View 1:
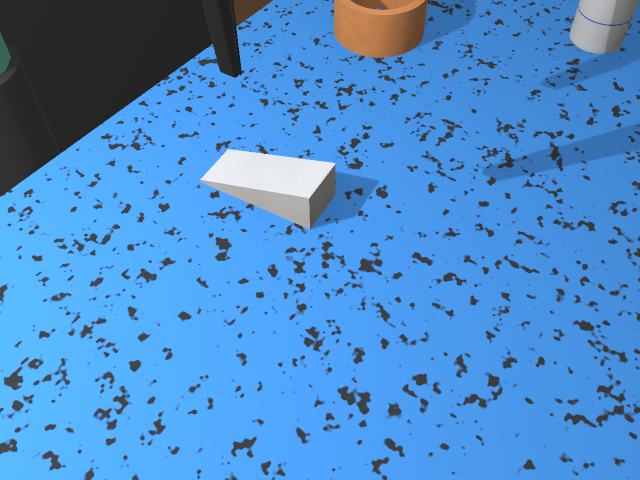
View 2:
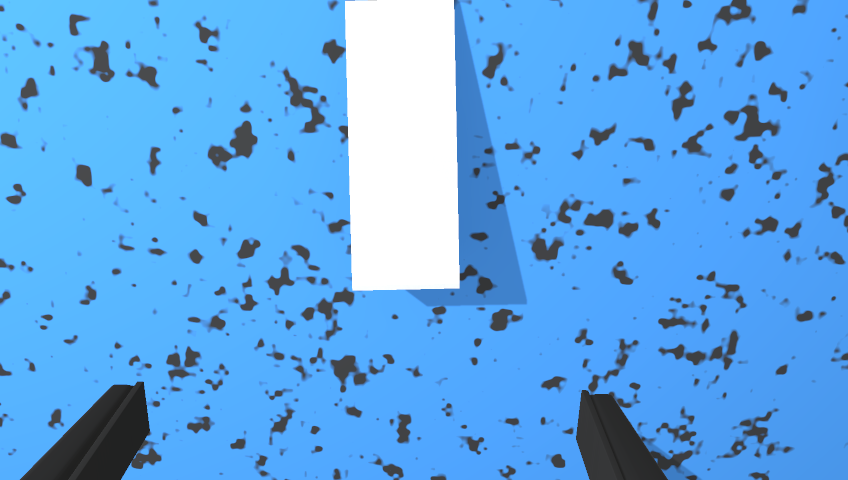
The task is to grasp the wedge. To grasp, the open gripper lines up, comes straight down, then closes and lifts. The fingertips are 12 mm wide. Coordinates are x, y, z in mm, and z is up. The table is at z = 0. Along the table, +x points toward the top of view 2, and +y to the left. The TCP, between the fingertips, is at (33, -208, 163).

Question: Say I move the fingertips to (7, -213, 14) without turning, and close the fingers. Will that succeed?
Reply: Yes.

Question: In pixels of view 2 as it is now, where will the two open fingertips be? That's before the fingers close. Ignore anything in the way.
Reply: (295, 255) and (511, 260)

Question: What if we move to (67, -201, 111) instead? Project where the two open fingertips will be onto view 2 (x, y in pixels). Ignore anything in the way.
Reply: (173, 180) and (519, 188)

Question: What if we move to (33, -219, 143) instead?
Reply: (223, 358) and (606, 366)

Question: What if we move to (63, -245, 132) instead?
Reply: (332, 218) and (715, 227)

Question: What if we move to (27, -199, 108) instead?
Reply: (185, 315) and (503, 322)

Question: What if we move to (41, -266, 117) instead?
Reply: (425, 280) and (763, 287)
